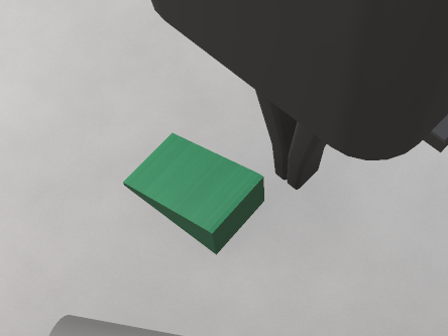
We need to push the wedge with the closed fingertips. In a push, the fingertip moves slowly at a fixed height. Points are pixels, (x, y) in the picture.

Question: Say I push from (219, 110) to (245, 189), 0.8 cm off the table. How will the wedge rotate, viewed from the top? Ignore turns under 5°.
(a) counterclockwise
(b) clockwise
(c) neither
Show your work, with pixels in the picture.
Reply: In the picture, it goes mostly down.
The center of mass is at (203, 193).
The push's line passes right of the center of mass.
Pushing down, right of the center of mass, turns it clockwise.
Answer: b
